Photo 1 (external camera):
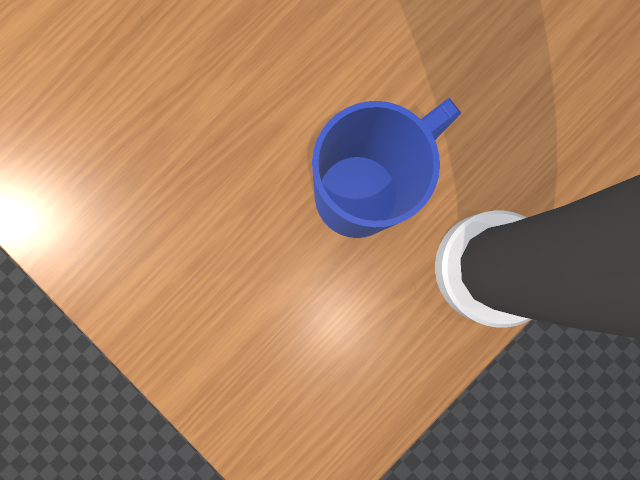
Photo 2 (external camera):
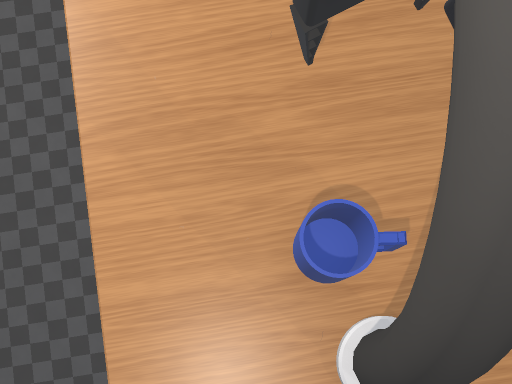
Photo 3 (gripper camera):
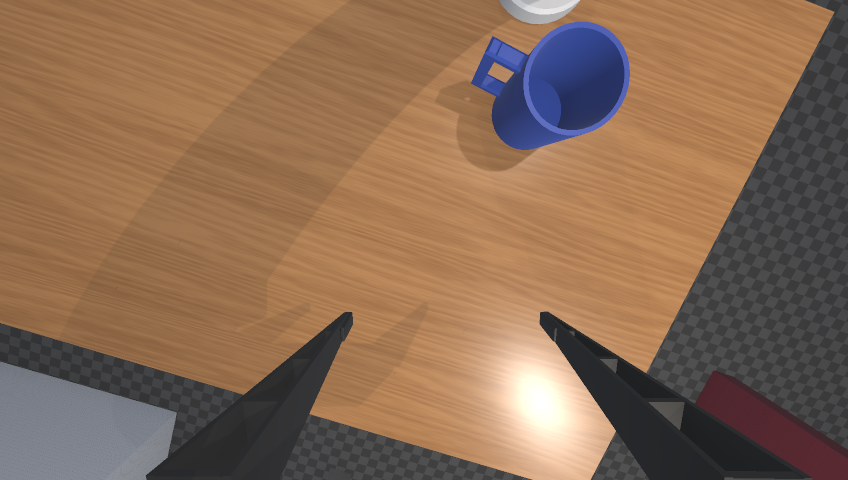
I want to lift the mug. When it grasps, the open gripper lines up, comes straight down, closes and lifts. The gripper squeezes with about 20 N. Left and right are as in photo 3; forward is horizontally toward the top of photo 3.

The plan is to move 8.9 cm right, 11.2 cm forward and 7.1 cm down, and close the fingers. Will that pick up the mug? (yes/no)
no

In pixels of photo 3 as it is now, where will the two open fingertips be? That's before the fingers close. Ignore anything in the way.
(499, 121) and (645, 120)

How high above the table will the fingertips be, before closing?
9.9 cm

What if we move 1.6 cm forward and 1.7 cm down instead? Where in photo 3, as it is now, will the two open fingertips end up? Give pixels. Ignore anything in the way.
(358, 279) and (530, 279)

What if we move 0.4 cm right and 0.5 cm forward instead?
(359, 309) and (546, 309)
